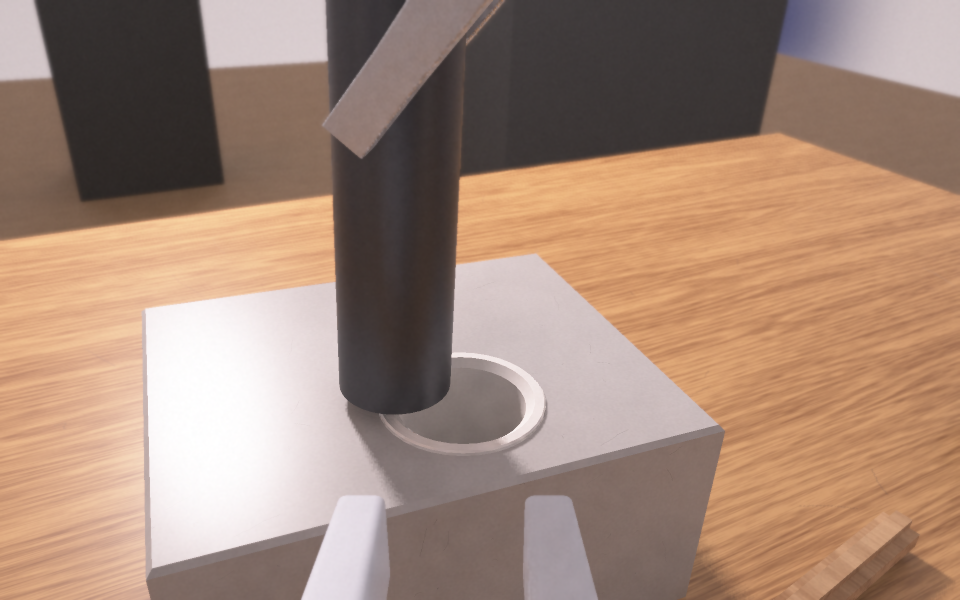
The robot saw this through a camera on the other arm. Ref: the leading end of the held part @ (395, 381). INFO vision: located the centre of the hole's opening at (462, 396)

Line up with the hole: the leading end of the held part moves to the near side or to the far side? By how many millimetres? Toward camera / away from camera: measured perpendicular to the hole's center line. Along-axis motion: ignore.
3.4 mm to the near side

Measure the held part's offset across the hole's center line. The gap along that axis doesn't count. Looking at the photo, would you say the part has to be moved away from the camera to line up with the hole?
No

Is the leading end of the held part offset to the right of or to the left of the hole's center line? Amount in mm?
16.2 mm left

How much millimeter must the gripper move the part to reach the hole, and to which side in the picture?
16.2 mm to the right

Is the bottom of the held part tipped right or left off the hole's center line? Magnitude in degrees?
1 degree left

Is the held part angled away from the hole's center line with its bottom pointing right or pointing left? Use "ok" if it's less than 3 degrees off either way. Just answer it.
ok

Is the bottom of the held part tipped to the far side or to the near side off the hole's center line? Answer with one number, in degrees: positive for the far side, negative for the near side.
-1

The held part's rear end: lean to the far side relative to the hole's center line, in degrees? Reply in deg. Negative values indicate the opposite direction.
1

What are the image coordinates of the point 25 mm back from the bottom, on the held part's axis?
(395, 290)

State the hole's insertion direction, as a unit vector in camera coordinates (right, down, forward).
[-0.04, 0.88, 0.48]

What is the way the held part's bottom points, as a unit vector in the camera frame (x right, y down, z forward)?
[-0.06, 0.88, 0.46]

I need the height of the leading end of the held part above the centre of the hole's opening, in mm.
2.3

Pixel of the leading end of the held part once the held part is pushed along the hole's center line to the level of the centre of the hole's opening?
(395, 389)

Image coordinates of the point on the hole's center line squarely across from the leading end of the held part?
(462, 389)

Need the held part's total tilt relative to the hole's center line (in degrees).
2
